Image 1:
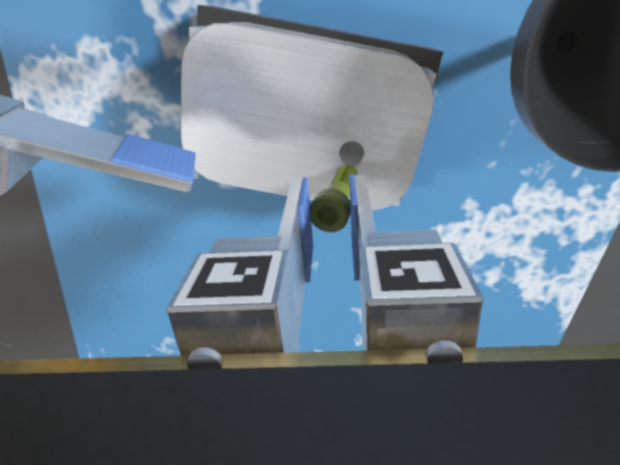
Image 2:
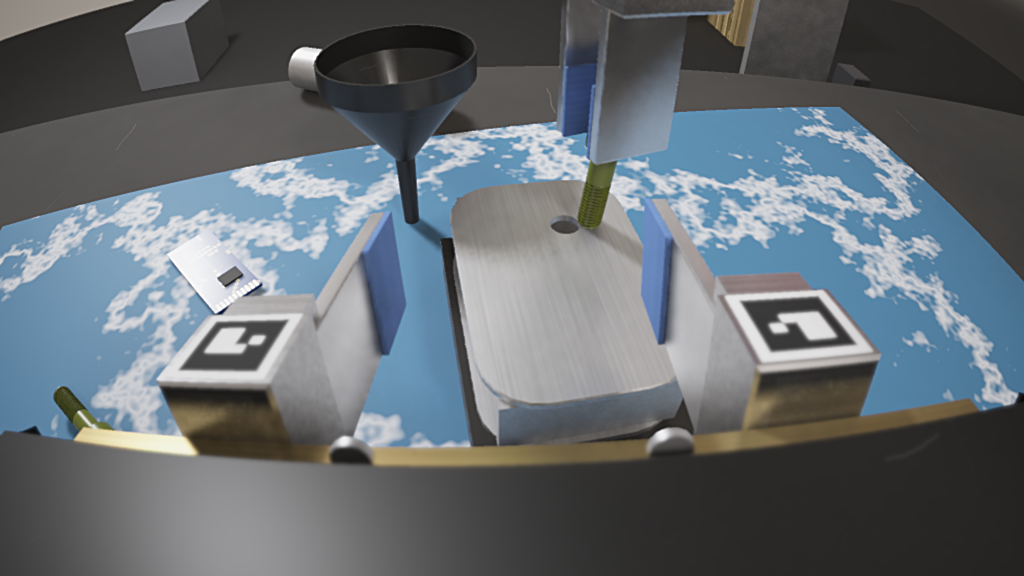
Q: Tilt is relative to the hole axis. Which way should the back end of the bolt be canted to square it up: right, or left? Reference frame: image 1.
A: It should be canted right.
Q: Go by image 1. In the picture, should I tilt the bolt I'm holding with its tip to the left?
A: Yes
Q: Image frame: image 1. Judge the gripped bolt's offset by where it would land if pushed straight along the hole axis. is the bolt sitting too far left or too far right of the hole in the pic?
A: too far left
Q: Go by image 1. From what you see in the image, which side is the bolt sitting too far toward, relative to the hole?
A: The left
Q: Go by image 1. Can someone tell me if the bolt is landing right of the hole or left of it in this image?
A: It's landing left of it.
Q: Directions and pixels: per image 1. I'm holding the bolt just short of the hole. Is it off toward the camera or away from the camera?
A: It's off away from the camera.
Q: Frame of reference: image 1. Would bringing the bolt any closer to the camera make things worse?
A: No
